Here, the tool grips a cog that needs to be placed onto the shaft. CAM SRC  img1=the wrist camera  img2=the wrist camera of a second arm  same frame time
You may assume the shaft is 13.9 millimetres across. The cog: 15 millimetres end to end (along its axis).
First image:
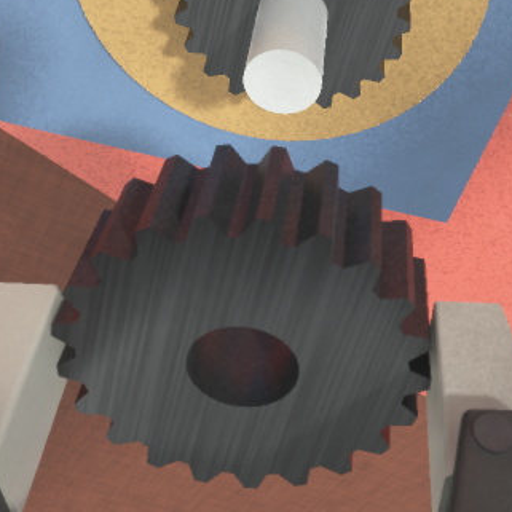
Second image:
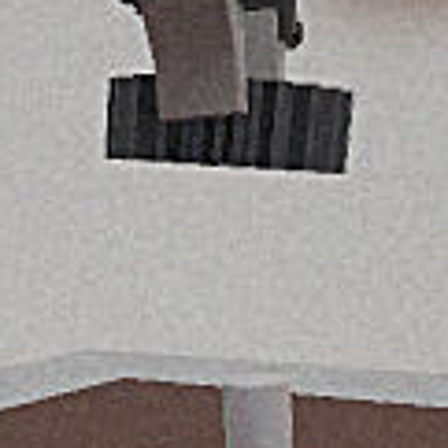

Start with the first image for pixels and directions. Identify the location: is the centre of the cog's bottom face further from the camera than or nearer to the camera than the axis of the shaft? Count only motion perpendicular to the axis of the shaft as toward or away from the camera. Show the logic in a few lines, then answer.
The first image: leading end at (258, 286), shaft at (282, 82)
The second image: leading end at (224, 166), shaft at (256, 380)
Let g be the gap along the axis, d the offset away from the first image's camera, and s the offset to the right in the first image
s ≈ 1.0 mm
In the first image it looks 28.9 mm out along the axis: 0.58 g + 0.81 d = 28.9
In the second image it looks 42.5 mm out along the axis: 0.98 g + 0.05 d - 0.18 s = 42.5
Solving: g = 43.3 mm, d = 4.7 mm
=> Further
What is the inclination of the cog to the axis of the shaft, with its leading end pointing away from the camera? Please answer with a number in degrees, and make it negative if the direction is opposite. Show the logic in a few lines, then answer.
Leading end at (258, 286)
10 mm back along its center line: (248, 338)
If it were straight, that would be at (250, 345)
The difference has a component of 5.9 px nearer to the camera
At about 4.74 px/mm, that's 5.9 / 4.74 = 1.2 mm
Its back end leans asin(1.2 / 10) = 7° that way, so its leading end points further from the camera
=> 7
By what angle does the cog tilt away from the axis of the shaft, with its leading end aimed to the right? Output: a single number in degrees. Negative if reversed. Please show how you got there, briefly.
Leading end at (258, 286)
10 mm back along its center line: (248, 338)
If it were straight, that would be at (250, 345)
The difference has a component of 2.9 px to the left
At about 7.69 px/mm, that's 2.9 / 7.69 = 0.4 mm
Its back end leans asin(0.4 / 10) = 2° that way, so its leading end points to the right
=> 2
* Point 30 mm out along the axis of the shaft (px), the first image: (264, 198)
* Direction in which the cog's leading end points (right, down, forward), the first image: [0.02, -0.52, 0.86]
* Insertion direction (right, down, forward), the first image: [0.01, -0.62, 0.78]
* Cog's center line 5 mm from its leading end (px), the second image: (226, 140)
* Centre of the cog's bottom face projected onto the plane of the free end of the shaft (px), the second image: (233, 380)
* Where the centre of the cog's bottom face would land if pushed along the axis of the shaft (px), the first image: (284, 103)
